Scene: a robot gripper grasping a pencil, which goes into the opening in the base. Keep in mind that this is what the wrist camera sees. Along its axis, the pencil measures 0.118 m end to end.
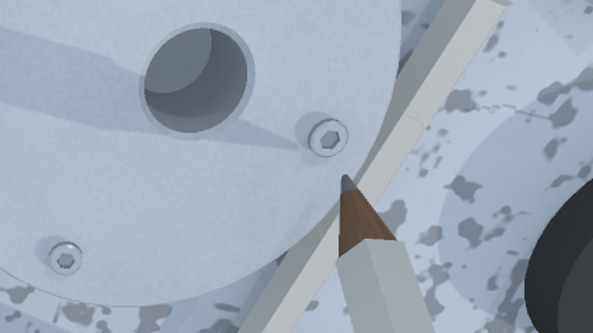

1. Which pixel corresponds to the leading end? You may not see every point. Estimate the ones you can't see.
(344, 177)

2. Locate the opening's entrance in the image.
(196, 83)

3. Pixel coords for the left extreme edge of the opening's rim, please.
(145, 82)

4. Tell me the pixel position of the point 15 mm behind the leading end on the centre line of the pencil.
(365, 242)

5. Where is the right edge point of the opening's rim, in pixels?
(248, 84)

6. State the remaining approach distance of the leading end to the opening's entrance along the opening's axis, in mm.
4.4 mm

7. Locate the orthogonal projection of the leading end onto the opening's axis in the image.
(202, 90)

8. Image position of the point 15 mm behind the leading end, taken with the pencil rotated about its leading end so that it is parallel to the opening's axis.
(380, 211)

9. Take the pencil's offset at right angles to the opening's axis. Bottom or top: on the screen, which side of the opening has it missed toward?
bottom

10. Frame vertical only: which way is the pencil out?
Toward the bottom

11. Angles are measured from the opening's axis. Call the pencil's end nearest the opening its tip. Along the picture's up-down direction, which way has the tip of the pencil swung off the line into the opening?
Upward

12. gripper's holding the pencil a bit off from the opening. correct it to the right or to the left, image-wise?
to the left

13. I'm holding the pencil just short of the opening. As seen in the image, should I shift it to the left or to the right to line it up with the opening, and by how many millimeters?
To the left, 23.8 mm

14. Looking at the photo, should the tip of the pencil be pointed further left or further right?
It should be pointed further left.

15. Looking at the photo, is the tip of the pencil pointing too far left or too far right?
It's pointing too far right.

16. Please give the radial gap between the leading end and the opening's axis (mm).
27.0
